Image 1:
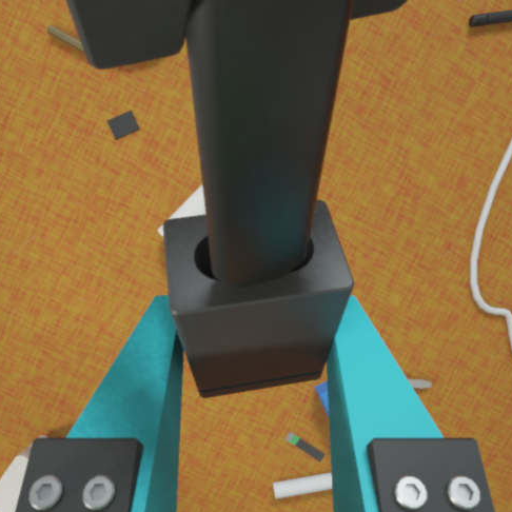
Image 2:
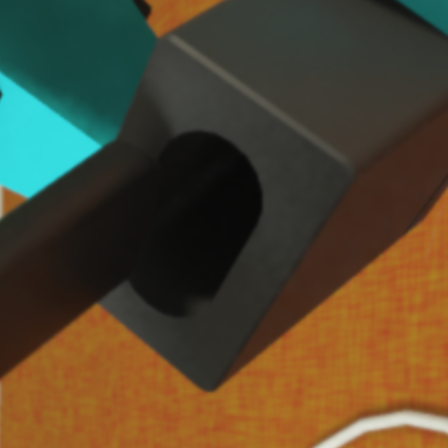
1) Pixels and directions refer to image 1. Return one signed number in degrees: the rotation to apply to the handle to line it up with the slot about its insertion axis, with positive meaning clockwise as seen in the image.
11
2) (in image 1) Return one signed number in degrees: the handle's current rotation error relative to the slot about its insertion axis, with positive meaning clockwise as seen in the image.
-11
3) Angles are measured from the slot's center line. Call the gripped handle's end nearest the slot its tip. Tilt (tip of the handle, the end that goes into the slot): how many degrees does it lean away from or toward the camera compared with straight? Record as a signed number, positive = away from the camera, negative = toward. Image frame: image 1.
-2°
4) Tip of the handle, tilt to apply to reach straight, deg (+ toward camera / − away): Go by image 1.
-2°
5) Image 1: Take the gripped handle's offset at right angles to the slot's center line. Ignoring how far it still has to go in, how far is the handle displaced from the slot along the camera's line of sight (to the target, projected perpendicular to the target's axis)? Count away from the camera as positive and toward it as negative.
-5.5 mm
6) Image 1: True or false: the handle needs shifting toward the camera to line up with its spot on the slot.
False
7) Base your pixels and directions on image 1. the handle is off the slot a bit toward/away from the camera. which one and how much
toward, 5.5 mm
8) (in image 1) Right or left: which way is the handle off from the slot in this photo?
It's off to the right.
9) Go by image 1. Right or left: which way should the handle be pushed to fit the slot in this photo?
It should be pushed to the left.
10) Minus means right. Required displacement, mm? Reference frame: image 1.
0.9 mm
